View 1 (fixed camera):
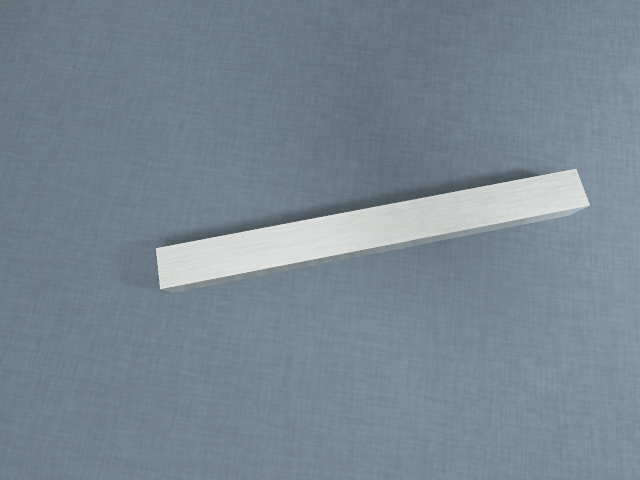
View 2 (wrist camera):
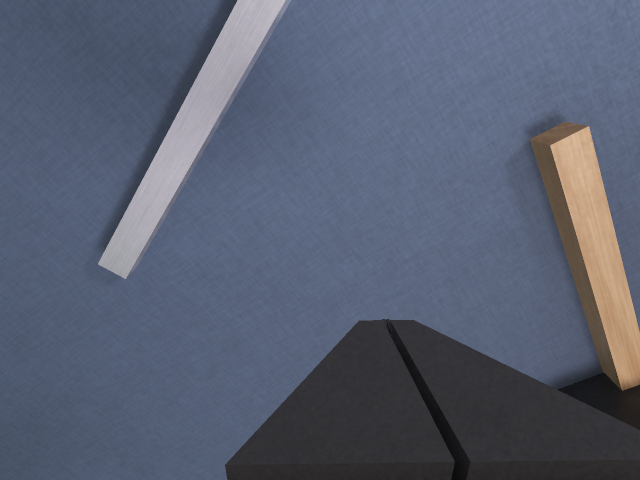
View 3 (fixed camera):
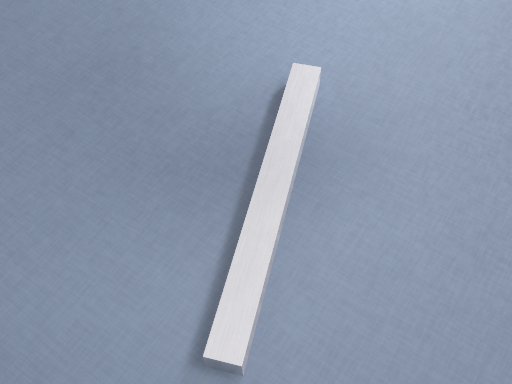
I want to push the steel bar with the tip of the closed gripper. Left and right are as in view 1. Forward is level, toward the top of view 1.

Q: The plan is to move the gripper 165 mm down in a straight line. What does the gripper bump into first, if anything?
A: The table
